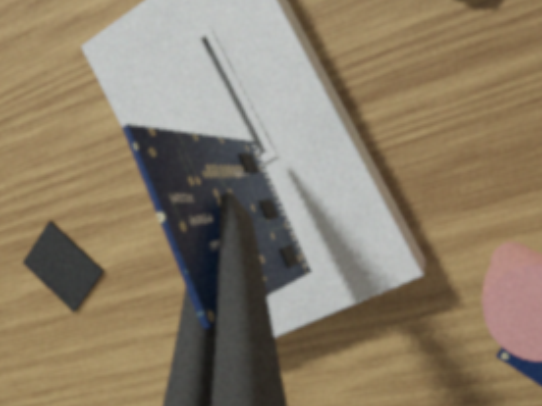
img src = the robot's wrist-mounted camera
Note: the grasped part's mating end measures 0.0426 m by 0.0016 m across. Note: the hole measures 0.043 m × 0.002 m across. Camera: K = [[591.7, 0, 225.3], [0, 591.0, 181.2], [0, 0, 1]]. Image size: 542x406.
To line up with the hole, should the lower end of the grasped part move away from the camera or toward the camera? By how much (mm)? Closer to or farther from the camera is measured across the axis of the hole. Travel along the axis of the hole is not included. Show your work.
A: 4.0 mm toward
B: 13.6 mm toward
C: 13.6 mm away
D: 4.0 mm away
Tip at (280, 206), hole at (233, 95)
Gap along the axis ≈ 14.4 mm
Pushed straight in, it lands at (292, 199)
Its miss has a component of 40.3 px toward the camera
Scale that way ≈ 2.97 px/mm
Offset = 40.3 / 2.97 = 13.6 mm
Final answer: C
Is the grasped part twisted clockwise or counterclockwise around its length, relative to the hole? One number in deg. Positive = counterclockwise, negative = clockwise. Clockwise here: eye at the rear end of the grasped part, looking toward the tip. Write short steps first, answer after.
Across its tip, its midline runs from (252, 142) to (309, 272)
Matched to the hole, that would run from (251, 143) to (311, 271)
So it's rolled about 2° clockwise
Final answer: -2
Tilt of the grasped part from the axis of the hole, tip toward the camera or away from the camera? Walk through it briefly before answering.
Tip at (280, 206)
50 mm back along its center line: (206, 217)
If it were straight, that would be at (221, 239)
The difference has a component of 12.3 px away from the camera
At about 4.2 px/mm, that's 12.3 / 4.2 = 2.9 mm
Its rear end leans asin(2.9 / 50) = 3° that way, so its tip points toward the camera
Final answer: Toward
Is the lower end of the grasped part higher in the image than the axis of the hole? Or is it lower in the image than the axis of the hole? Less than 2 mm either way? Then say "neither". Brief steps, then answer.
Tip at (280, 206), hole at (233, 95)
Gap along the axis ≈ 14.4 mm
Pushed straight in, it lands at (292, 199)
Its miss has a component of 113.0 px down in the image
Scale that way ≈ 3.1 px/mm
Offset = 113.0 / 3.1 = 36.5 mm
Final answer: Lower
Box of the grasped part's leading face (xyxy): [250, 141, 312, 273]
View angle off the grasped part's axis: 19°
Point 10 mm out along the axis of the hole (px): (222, 94)
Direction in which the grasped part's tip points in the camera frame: [0.41, -0.01, 0.91]
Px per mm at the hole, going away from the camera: 2.9
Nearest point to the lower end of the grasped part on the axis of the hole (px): (217, 94)
